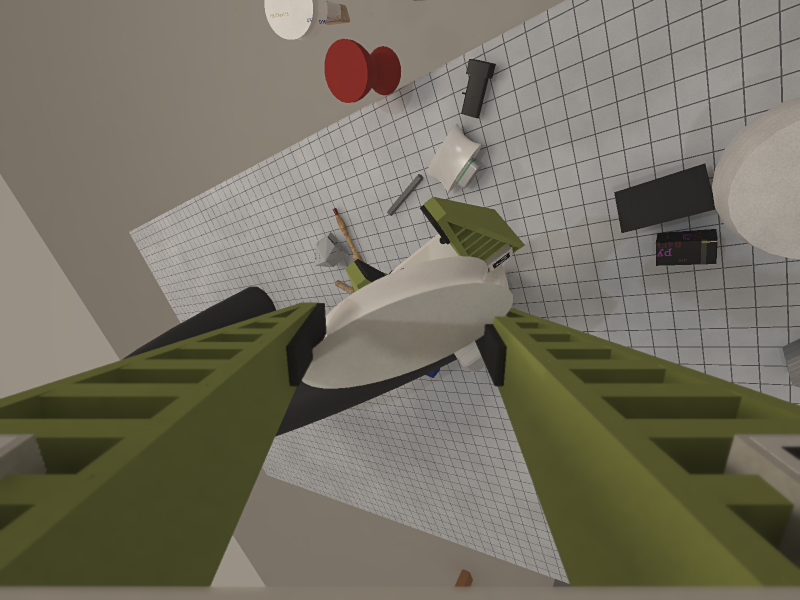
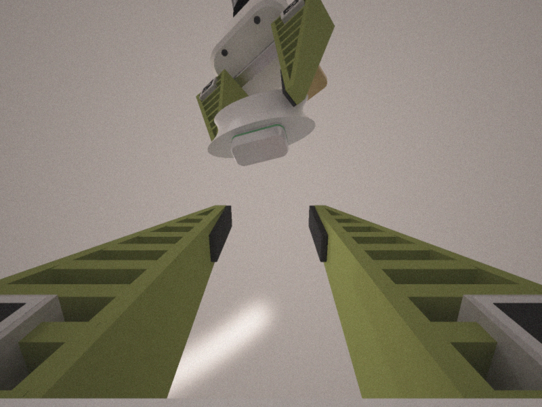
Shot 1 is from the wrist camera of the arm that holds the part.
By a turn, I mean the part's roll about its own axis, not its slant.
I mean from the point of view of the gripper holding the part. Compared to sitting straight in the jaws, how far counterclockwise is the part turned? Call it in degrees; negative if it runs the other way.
23.1
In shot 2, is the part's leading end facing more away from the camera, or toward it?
Toward
